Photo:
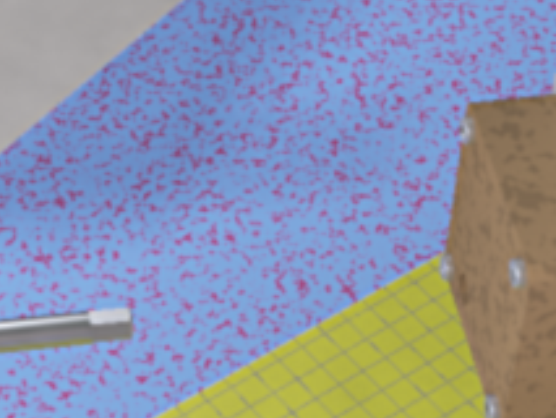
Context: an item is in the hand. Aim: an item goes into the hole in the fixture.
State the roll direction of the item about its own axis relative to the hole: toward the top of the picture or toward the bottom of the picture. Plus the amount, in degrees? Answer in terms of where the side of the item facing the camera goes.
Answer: Can't tell exactly from this view: probably between 32° up and 4° down. I'd look again from closer, or from another side.
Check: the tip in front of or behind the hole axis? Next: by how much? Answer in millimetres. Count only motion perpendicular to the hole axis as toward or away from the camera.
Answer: Hard to tell from this view: probably between 7.0 mm in front and 5.0 mm behind. A closer look or another angle would help.
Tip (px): (132, 323)
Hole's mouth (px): (463, 289)
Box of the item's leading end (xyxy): [130, 309, 134, 336]
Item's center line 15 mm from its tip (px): (69, 329)
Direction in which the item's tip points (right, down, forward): [0.99, -0.10, 0.04]
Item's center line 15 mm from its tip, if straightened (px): (69, 329)
